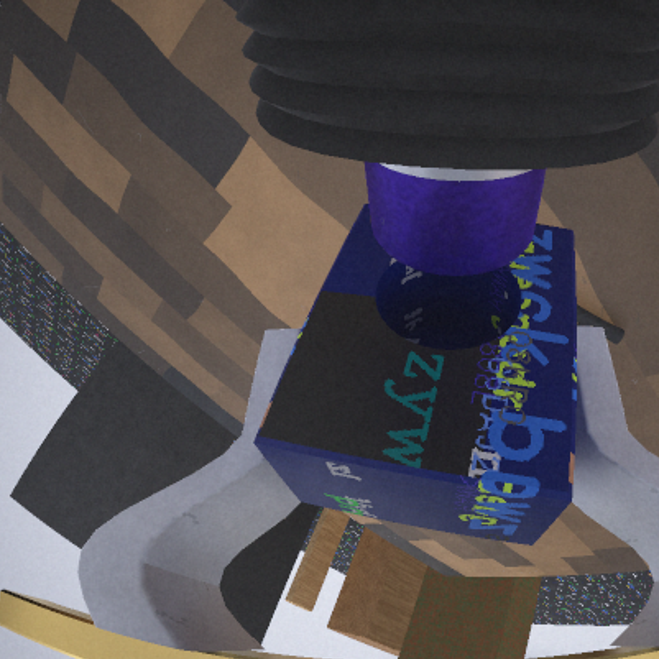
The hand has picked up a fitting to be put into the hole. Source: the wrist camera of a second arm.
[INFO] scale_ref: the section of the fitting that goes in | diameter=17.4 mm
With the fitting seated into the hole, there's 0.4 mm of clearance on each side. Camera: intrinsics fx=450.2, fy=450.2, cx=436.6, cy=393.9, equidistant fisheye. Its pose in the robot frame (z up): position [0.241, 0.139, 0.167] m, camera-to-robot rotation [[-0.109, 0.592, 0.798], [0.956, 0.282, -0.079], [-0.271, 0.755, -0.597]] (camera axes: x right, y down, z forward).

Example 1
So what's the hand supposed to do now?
It's lined up and straight, so slide it straight in.
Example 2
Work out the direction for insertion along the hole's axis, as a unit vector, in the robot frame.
[0.99, 0.08, -0.11]
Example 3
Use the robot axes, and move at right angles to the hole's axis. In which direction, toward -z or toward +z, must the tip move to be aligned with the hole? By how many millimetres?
0.3 mm +z
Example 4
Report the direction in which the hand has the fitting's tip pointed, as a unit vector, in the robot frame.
[0.99, 0.08, -0.11]
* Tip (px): (453, 224)
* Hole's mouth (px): (448, 291)
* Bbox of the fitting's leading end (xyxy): [376, 185, 528, 275]
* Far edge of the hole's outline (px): (450, 245)
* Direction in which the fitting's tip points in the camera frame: [-0.01, 0.53, 0.85]
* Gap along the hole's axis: 10.2 mm
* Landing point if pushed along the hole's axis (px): (450, 290)
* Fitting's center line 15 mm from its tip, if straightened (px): (457, 94)
